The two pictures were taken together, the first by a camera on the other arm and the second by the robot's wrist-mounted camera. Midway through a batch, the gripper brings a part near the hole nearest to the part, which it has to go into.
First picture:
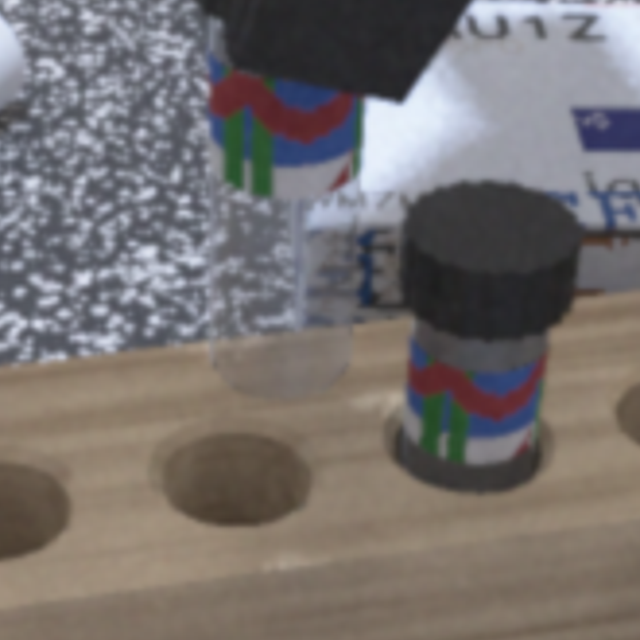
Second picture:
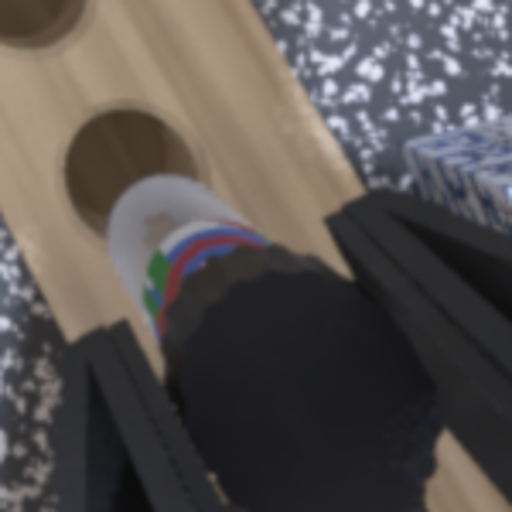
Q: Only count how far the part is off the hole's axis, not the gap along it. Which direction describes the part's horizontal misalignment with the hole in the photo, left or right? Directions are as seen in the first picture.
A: Right
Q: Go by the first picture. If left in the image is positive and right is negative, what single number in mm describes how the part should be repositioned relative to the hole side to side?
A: +3.6 mm
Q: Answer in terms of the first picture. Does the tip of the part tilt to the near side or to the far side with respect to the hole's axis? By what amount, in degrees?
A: 0.0 degrees
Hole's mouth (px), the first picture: (236, 469)
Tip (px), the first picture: (279, 362)
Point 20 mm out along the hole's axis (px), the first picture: (238, 280)
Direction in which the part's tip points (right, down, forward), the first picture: [-0.01, 0.78, 0.63]
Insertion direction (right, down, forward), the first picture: [-0.01, 0.78, 0.63]
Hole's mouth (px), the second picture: (132, 180)
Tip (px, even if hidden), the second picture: (172, 242)
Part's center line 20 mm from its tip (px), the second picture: (226, 305)
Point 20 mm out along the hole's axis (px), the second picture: (172, 224)
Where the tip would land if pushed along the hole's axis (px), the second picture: (149, 216)
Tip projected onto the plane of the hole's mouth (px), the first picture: (276, 466)
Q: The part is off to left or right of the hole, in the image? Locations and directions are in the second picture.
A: Right
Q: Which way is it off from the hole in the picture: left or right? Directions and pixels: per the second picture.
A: Right
